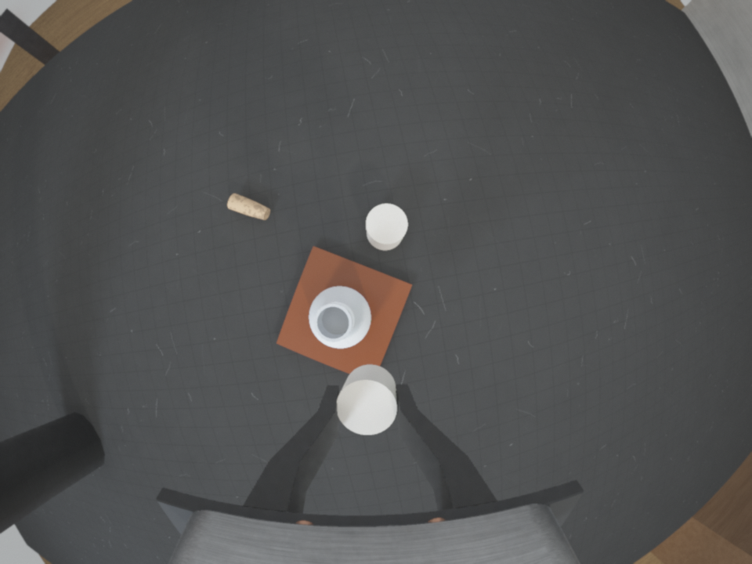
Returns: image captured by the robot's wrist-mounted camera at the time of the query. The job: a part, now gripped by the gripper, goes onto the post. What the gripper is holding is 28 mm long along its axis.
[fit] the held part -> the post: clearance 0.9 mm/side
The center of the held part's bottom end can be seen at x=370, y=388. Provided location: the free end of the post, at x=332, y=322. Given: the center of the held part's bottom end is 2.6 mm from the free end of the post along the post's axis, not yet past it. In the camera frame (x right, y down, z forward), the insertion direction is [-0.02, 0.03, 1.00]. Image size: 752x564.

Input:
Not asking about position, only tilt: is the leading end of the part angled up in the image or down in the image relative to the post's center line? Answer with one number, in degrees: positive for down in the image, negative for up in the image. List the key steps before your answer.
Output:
Leading end at x=370, y=388
20 mm back along its center line: x=367, y=402
If it were straight, that would be at x=370, y=401
The difference has a component of 0.3 px down in the image
At about 2.02 px/mm, that's 0.3 / 2.02 = 0.1 mm
Its rear end leans asin(0.1 / 20) = 0° that way
=> 0
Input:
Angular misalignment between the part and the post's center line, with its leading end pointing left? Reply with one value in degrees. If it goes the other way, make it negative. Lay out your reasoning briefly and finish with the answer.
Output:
Leading end at x=370, y=388
20 mm back along its center line: x=367, y=402
If it were straight, that would be at x=370, y=401
The difference has a component of 2.7 px left
At about 2.2 px/mm, that's 2.7 / 2.2 = 1.2 mm
Its rear end leans asin(1.2 / 20) = 3° that way, so its leading end points right
=> -3
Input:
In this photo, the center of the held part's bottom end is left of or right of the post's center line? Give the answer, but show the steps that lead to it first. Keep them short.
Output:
Leading end at x=370, y=388, post at x=332, y=322
Gap along the axis ≈ 2.6 mm
Pushed straight on, it lands at x=370, y=387
Its miss has a component of 37.1 px right
Scale that way ≈ 1.93 px/mm
Offset = 37.1 / 1.93 = 19.2 mm
=> Right
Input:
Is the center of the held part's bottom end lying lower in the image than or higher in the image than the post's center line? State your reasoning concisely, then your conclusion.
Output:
Leading end at x=370, y=388, post at x=332, y=322
Gap along the axis ≈ 2.6 mm
Pushed straight on, it lands at x=370, y=387
Its miss has a component of 64.3 px down in the image
Scale that way ≈ 1.88 px/mm
Offset = 64.3 / 1.88 = 34.2 mm
=> Lower
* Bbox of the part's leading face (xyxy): [345, 364, 395, 411]
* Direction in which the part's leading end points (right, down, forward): [0.05, 0.03, 1.00]
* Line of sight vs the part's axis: 18°
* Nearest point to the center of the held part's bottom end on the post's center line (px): x=332, y=323
